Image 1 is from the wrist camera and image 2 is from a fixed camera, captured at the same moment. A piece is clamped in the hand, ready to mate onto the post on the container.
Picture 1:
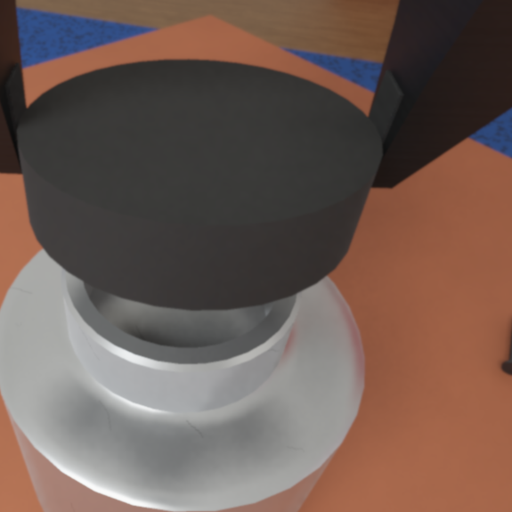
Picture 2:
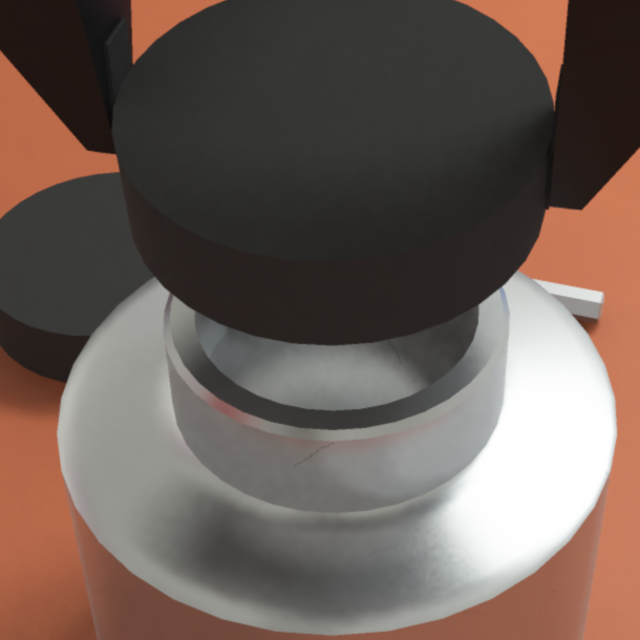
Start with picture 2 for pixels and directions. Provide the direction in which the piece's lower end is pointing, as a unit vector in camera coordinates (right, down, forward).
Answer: [0.00, 0.71, 0.70]

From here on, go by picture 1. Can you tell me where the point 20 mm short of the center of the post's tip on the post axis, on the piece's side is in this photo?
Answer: (186, 190)

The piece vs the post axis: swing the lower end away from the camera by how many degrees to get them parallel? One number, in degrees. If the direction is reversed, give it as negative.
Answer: 5

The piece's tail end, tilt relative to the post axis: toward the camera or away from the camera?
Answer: Away

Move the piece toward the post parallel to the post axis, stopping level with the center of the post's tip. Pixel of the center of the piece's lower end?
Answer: (179, 272)

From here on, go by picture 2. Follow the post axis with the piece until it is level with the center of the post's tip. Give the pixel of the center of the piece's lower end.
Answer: (339, 297)

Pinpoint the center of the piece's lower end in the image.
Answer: (337, 189)

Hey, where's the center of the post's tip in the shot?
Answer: (337, 306)

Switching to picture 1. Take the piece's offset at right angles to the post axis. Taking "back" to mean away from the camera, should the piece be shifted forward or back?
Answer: back

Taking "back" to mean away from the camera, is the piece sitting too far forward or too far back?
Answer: too far forward

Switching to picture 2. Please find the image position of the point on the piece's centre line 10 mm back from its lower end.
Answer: (335, 133)

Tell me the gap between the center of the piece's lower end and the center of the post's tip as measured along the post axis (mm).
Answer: 19.7 mm

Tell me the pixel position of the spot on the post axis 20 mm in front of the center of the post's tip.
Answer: (334, 196)

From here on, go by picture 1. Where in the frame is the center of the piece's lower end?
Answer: (186, 197)

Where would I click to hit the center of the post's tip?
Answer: (179, 266)
